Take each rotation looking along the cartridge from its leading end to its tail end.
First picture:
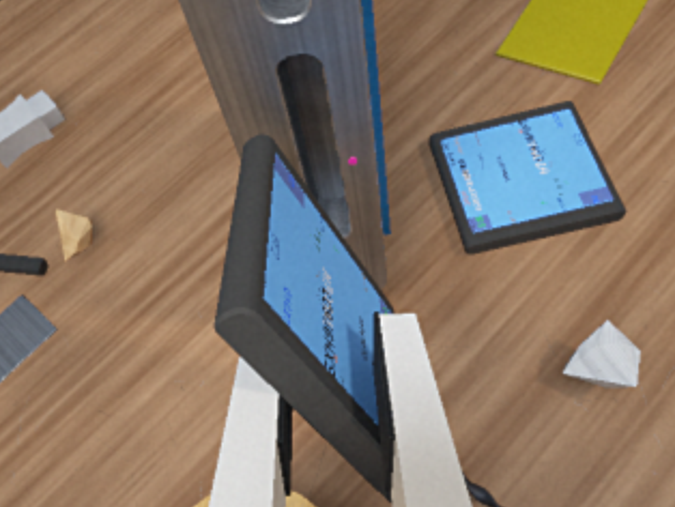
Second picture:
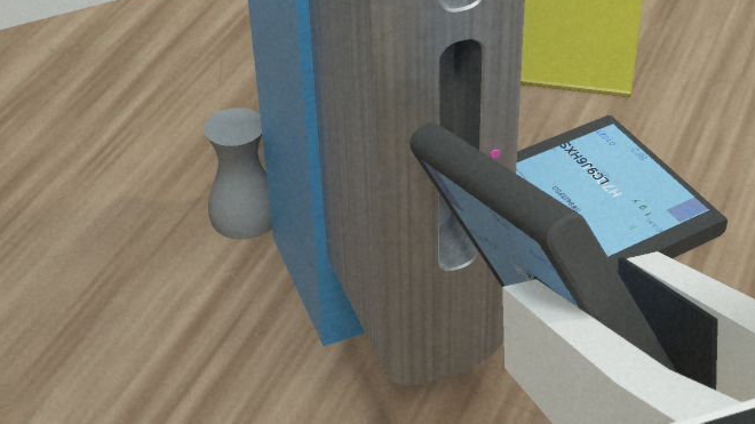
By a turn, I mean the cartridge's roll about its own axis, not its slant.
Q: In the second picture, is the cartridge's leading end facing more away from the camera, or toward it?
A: away
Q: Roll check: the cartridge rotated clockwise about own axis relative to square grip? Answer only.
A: yes
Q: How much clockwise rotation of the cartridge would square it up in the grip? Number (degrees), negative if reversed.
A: -30
